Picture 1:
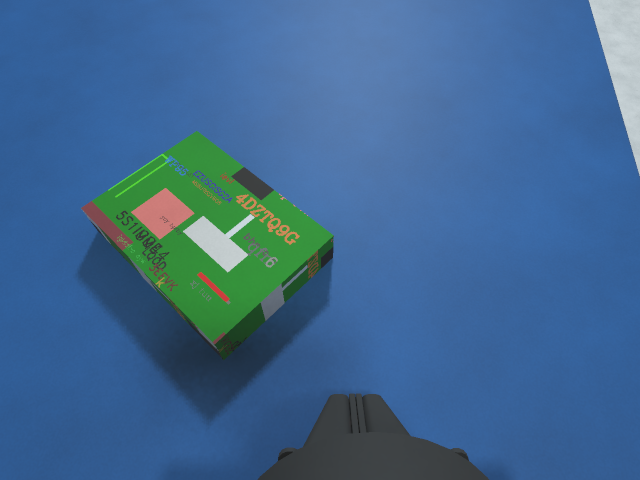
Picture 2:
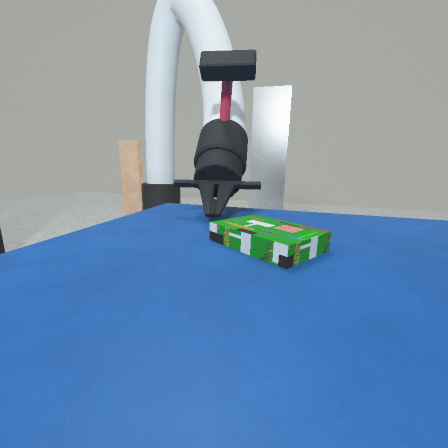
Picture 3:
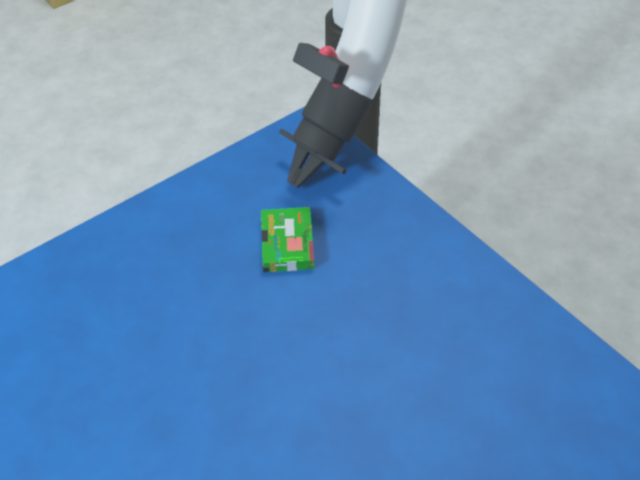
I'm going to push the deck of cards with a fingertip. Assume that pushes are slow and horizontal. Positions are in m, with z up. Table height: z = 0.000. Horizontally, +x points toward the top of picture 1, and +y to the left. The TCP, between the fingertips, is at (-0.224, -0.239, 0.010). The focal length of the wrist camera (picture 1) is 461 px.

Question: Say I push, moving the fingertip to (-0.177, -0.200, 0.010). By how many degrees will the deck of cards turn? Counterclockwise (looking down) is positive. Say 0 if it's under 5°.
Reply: 0

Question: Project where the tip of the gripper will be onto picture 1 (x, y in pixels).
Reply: (246, 274)
